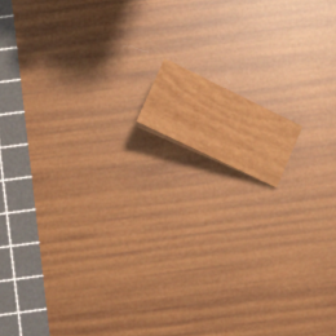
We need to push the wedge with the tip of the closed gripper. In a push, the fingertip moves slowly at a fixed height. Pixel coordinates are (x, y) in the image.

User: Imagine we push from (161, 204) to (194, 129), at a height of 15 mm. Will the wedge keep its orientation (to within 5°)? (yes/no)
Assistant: yes
